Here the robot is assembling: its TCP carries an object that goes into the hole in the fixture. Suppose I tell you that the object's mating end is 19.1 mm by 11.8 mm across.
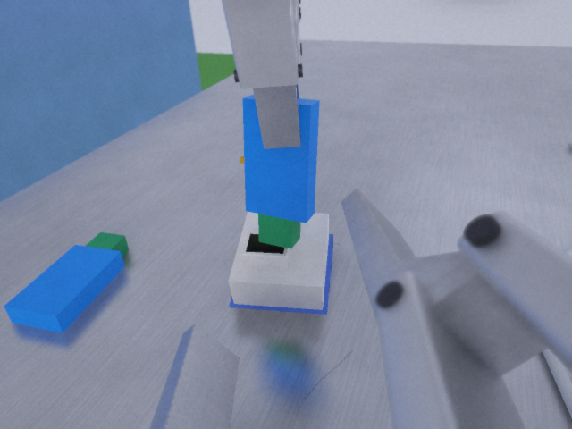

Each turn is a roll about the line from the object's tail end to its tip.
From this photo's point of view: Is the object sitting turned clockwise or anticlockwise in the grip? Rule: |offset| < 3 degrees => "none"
Clockwise
